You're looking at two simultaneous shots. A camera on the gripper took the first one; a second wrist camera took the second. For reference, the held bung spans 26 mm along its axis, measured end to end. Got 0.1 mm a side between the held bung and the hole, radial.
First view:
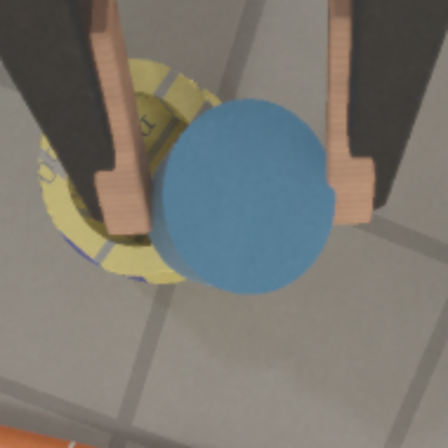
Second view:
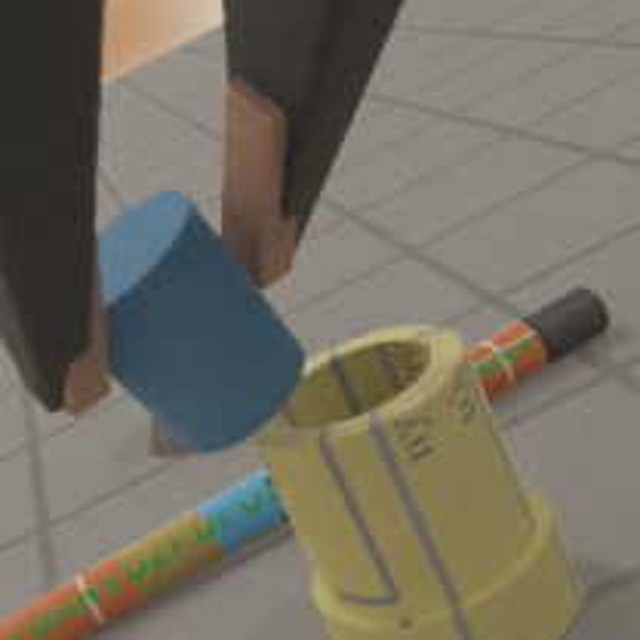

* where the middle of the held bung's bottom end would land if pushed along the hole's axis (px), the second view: (257, 425)
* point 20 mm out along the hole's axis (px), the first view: (111, 160)
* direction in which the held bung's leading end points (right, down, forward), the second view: [0.63, 0.66, 0.41]
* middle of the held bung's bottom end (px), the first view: (210, 213)

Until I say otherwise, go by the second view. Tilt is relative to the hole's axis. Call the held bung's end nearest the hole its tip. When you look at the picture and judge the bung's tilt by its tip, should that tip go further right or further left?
The tip should go further left.
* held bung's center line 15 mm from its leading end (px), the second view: (171, 316)
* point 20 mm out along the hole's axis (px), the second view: (290, 248)
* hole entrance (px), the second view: (351, 382)
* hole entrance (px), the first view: (134, 171)
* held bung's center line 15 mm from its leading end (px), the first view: (231, 206)
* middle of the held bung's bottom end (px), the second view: (242, 394)
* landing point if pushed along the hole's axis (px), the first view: (212, 214)

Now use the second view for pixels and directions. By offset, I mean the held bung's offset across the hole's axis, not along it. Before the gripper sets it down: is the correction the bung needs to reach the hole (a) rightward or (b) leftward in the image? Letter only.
a

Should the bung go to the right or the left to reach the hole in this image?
The right

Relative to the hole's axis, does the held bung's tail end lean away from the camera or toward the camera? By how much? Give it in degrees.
9° toward

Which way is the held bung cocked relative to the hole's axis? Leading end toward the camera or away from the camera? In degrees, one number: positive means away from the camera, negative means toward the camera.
9

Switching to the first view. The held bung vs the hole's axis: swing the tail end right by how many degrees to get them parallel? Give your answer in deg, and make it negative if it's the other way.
-16

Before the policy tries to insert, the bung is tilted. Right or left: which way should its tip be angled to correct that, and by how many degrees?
Right, 16 degrees
